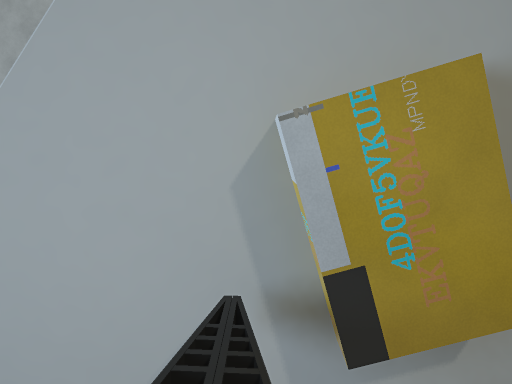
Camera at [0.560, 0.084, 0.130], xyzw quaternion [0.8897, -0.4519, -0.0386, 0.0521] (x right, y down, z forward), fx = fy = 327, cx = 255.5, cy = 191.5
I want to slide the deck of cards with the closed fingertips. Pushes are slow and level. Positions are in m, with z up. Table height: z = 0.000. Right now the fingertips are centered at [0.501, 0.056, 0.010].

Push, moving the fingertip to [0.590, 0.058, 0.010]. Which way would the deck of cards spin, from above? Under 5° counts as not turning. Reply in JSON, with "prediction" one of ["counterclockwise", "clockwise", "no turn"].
{"prediction": "clockwise"}

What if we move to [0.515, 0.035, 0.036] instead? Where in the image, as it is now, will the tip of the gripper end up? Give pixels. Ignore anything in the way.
[305, 362]
